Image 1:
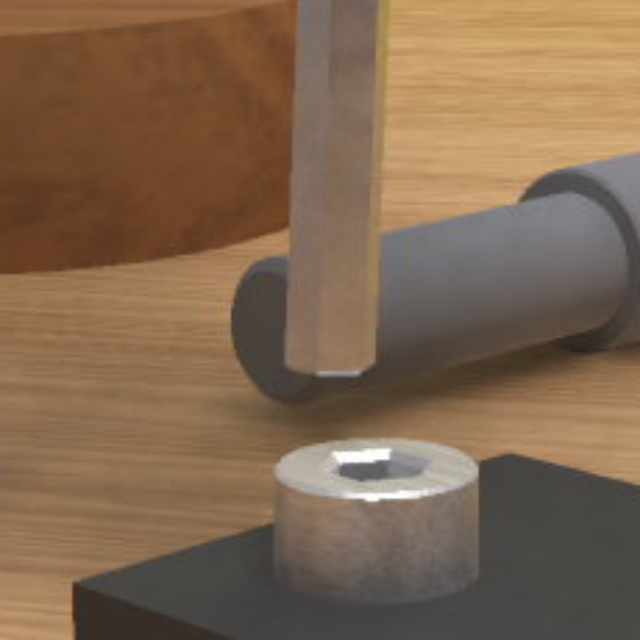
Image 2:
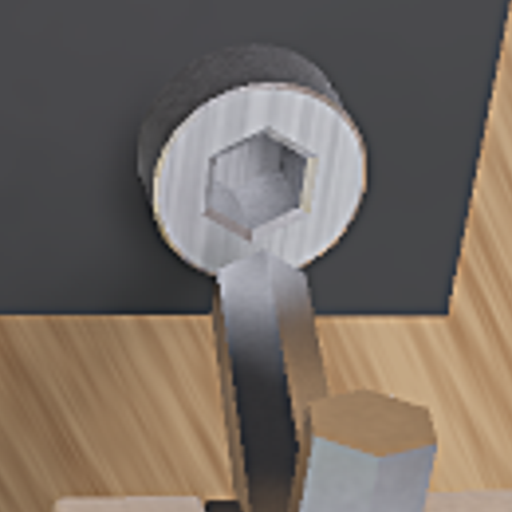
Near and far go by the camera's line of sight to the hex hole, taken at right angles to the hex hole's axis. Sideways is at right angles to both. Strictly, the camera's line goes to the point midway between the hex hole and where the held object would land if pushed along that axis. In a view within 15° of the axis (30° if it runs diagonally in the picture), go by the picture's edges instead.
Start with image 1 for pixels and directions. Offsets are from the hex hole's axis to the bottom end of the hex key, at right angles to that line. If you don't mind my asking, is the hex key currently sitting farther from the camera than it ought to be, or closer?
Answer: farther

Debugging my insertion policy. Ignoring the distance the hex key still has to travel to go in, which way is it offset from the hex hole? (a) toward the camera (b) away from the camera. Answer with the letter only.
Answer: b

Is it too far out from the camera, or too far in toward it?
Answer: Too far out from the camera, 5 mm.

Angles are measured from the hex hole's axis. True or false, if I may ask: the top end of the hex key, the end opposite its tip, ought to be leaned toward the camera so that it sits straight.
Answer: True

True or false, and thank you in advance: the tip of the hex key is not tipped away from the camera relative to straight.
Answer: True

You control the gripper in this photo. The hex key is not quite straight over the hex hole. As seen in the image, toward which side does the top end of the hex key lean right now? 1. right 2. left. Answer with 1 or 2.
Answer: 1

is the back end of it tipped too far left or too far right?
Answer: right

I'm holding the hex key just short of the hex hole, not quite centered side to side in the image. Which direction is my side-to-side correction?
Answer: Rightward.

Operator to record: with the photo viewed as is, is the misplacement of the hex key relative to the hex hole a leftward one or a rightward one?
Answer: Leftward

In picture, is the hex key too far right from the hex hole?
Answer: No
